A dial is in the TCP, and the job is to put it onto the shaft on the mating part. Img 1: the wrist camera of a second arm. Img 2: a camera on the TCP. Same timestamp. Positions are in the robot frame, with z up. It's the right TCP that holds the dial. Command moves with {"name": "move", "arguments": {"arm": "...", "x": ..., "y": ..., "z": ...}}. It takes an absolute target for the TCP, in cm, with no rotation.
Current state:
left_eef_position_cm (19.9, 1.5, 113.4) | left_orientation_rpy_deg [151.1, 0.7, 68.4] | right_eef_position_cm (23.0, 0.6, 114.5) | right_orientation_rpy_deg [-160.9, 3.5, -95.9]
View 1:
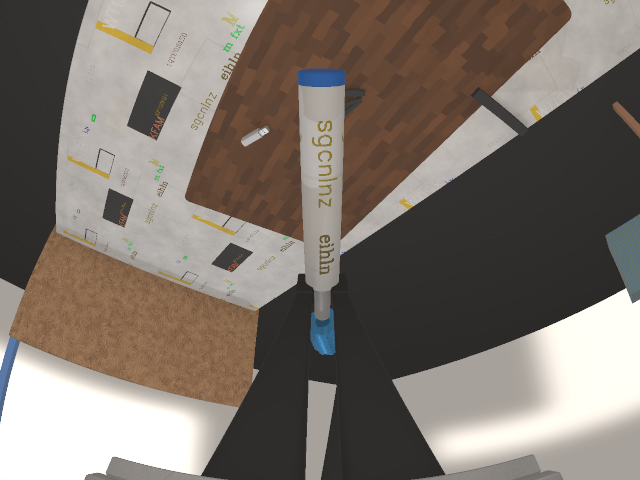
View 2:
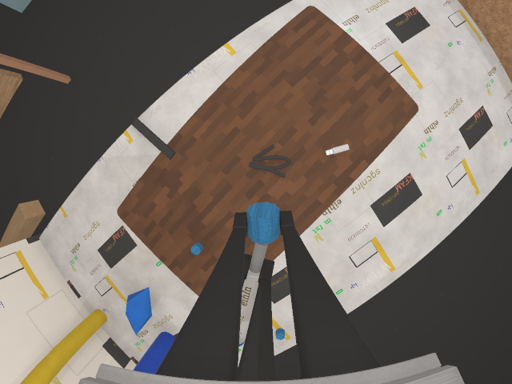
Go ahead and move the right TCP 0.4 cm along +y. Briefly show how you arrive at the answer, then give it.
Now at (23.0, 0.6, 114.5)
Move by (0.0, 0.4, 0.0)
x: 23.0 + 0.0 = 23.0
y: 0.6 + 0.4 = 1.0
z: 114.5 + 0.0 = 114.5
So: {"name": "move", "arguments": {"arm": "right", "x": 23.0, "y": 1.0, "z": 114.5}}

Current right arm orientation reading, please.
[-160.9, 3.5, -95.9]
